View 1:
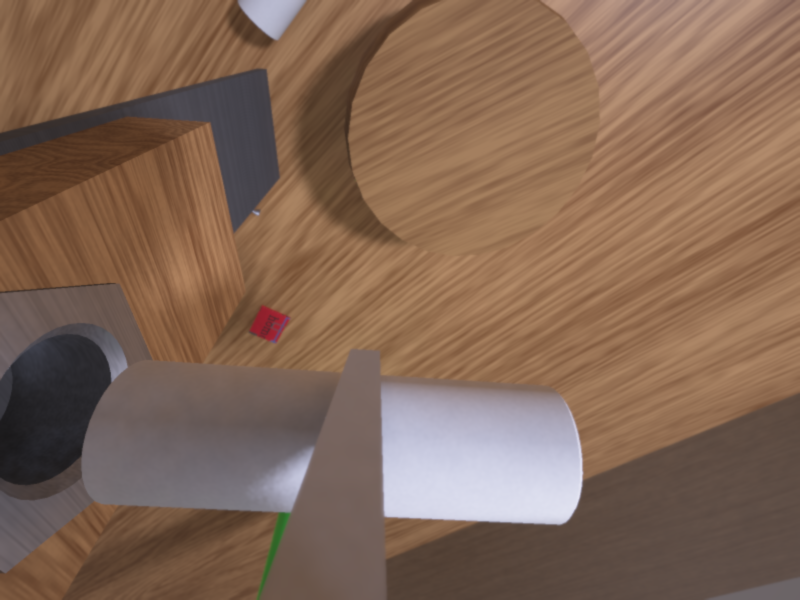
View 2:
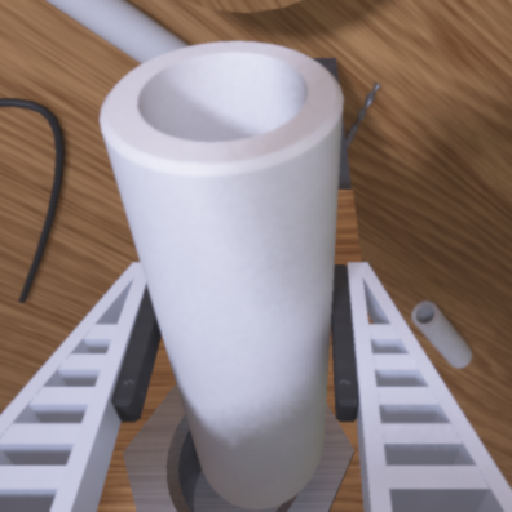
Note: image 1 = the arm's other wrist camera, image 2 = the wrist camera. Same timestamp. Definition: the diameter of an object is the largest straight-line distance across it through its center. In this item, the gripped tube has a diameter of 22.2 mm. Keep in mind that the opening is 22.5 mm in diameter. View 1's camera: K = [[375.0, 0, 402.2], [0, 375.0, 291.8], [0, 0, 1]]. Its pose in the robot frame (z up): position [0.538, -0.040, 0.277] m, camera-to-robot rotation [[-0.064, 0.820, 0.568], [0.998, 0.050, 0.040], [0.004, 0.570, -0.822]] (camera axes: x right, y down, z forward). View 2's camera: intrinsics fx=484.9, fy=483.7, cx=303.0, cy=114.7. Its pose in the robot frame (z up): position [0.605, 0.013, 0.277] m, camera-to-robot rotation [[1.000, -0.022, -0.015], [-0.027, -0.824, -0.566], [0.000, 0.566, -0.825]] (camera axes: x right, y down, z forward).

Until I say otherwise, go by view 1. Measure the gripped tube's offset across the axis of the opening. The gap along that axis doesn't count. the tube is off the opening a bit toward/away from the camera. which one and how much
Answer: away, 4 mm
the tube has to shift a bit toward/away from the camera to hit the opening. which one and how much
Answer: toward, 4 mm
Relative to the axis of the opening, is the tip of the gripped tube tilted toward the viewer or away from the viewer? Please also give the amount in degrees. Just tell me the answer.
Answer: 1 deg toward
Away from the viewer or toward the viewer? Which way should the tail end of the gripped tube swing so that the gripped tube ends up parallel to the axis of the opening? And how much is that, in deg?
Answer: 1 deg toward
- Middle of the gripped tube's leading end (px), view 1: (135, 427)
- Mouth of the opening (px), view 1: (71, 405)
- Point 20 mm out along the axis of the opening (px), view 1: (200, 410)
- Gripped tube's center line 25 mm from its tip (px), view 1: (287, 436)
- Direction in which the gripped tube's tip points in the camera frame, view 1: [-1.00, -0.08, -0.05]
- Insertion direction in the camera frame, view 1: [-1.00, -0.05, -0.04]
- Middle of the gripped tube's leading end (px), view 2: (261, 431)
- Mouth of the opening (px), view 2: (238, 451)
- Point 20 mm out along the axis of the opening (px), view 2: (225, 398)
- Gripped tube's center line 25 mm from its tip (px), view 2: (253, 355)
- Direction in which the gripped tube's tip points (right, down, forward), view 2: [0.00, 0.82, 0.57]
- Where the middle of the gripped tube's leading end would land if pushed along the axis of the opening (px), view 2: (264, 451)
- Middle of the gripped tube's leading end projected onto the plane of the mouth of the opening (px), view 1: (84, 426)
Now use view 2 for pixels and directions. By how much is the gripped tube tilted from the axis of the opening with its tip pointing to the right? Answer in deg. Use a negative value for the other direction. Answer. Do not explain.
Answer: -1
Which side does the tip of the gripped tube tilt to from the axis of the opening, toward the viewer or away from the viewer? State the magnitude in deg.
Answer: 1 deg away
